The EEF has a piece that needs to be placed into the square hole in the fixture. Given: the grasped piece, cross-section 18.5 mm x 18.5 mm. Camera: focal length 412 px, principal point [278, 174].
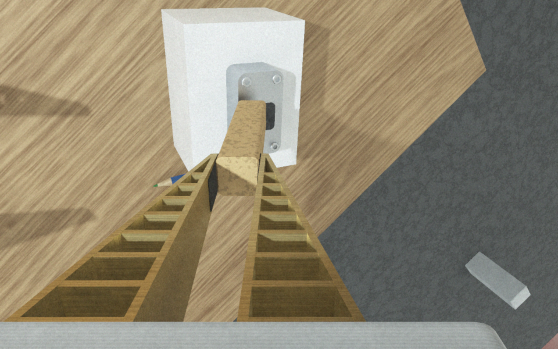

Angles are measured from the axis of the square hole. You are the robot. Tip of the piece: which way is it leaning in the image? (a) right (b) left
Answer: a
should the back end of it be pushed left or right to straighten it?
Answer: right
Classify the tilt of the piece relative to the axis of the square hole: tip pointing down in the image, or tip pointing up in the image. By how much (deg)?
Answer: down, 6 degrees
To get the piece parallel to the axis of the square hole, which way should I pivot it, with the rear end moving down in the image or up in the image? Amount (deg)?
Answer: down, 6 degrees
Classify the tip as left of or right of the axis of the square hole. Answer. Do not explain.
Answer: left
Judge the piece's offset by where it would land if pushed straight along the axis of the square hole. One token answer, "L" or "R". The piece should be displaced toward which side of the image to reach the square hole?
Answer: R
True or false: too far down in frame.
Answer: False
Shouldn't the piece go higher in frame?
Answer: No
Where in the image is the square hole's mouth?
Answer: [261, 117]
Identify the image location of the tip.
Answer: [252, 113]
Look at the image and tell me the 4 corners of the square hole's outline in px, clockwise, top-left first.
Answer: [248, 105], [275, 101], [274, 129], [248, 132]
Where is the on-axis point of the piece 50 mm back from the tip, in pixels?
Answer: [246, 137]
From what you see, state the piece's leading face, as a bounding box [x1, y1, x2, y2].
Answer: [238, 101, 265, 126]
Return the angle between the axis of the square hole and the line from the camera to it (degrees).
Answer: 31 degrees
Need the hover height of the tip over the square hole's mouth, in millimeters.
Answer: 7.9 mm
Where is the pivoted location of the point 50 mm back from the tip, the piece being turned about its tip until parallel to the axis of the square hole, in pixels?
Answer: [284, 142]
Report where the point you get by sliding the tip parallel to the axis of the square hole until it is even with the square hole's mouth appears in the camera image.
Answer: [247, 110]
